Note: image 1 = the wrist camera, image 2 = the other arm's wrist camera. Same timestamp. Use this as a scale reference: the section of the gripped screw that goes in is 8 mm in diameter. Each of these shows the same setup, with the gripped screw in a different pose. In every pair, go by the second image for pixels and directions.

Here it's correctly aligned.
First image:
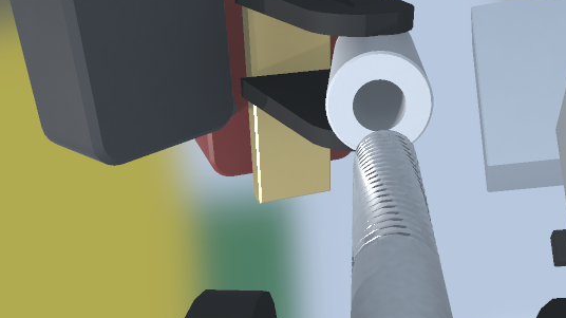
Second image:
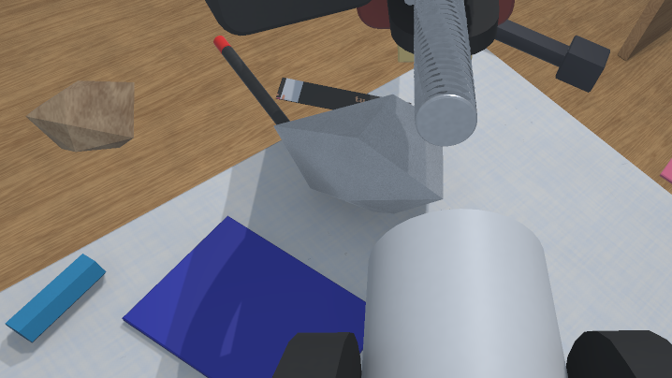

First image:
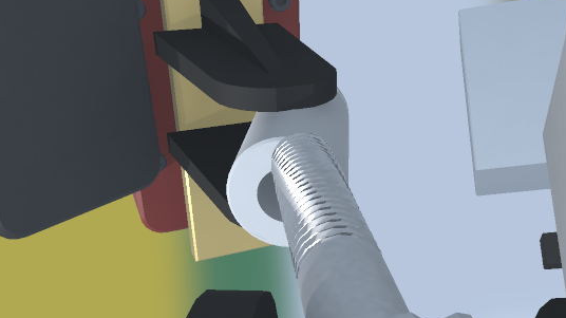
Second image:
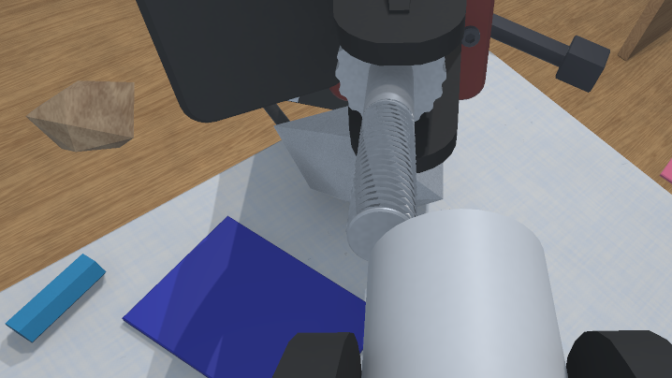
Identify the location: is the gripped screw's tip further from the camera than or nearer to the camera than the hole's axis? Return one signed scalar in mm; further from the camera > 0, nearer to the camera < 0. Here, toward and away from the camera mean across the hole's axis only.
2.6

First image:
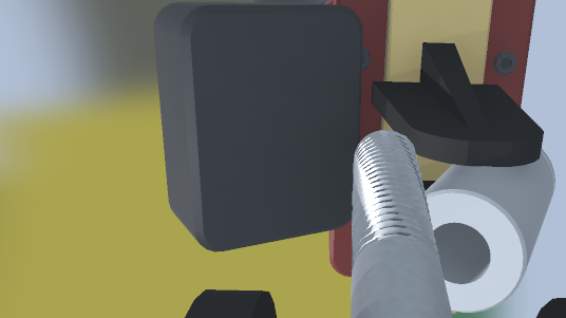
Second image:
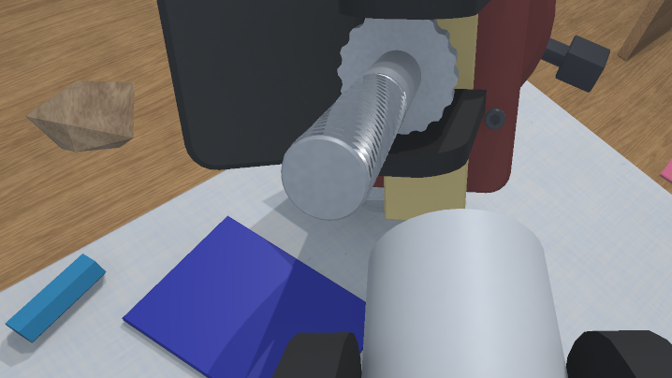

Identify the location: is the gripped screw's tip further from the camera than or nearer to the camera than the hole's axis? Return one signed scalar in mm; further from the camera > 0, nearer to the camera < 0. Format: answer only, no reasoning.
-9.4

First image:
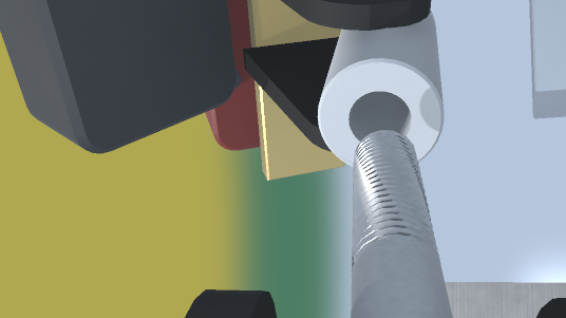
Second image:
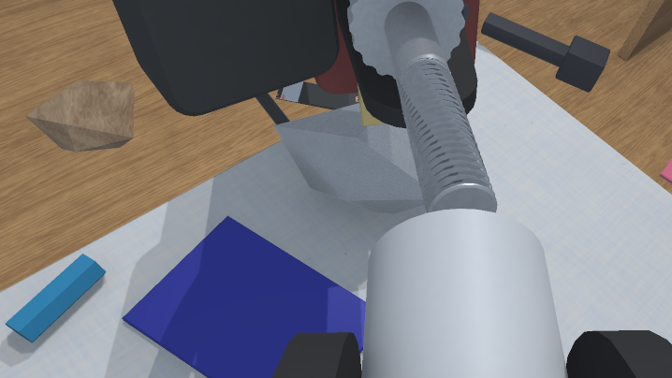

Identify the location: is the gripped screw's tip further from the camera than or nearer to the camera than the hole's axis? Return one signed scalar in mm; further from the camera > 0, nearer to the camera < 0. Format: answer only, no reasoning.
1.1
